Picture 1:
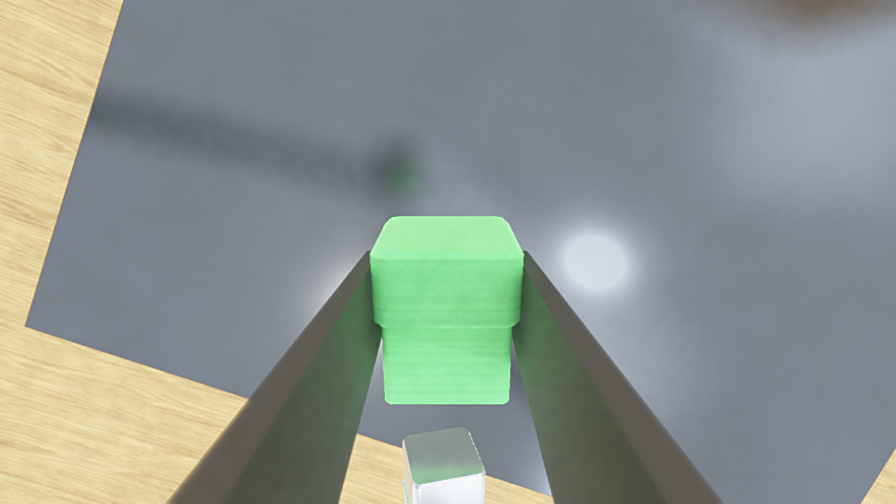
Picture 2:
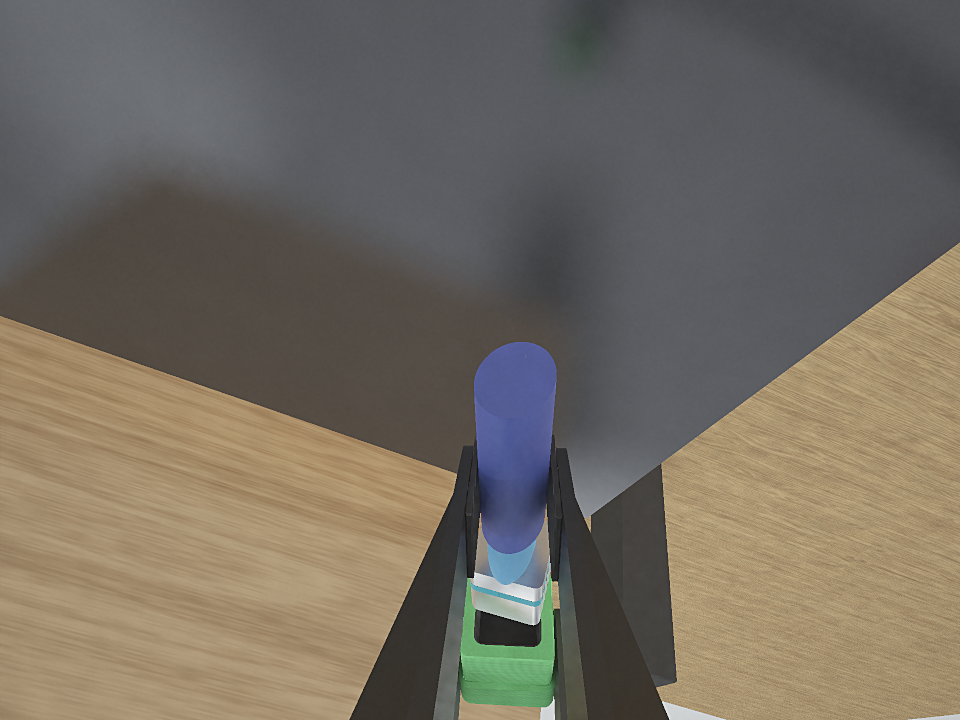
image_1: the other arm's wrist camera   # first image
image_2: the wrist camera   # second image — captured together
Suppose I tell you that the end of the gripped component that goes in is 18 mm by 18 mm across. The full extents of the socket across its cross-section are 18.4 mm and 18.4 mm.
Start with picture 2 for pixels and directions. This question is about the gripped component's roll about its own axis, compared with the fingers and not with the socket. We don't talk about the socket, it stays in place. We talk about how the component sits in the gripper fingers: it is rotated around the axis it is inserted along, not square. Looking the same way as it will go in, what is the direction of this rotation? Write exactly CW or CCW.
CW

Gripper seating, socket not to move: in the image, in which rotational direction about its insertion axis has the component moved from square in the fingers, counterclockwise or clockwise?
Clockwise

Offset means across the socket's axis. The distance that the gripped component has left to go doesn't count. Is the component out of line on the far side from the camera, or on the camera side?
On the camera side, 2.9 mm.

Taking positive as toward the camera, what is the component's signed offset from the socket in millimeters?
+2.9 mm

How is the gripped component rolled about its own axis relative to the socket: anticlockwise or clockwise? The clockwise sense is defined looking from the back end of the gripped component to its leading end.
Clockwise

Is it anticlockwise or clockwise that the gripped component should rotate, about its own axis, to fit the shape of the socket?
Anticlockwise
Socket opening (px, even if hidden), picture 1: (447, 370)
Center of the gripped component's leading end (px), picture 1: (442, 453)
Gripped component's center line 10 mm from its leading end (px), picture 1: (442, 485)
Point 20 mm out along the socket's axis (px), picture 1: (447, 439)
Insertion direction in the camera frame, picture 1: [0.00, -0.95, -0.31]
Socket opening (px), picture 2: (508, 611)
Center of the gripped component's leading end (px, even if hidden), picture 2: (512, 586)
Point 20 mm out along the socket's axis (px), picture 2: (508, 578)
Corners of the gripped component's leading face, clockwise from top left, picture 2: (490, 549), (550, 565), (536, 626), (472, 607)
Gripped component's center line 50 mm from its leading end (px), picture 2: (514, 470)
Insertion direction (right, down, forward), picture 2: [0.03, 0.75, 0.66]
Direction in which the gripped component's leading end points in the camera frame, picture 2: [0.03, 0.75, 0.66]
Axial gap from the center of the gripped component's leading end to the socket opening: 21.7 mm
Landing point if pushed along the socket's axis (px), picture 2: (511, 621)
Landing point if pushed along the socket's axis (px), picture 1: (441, 377)
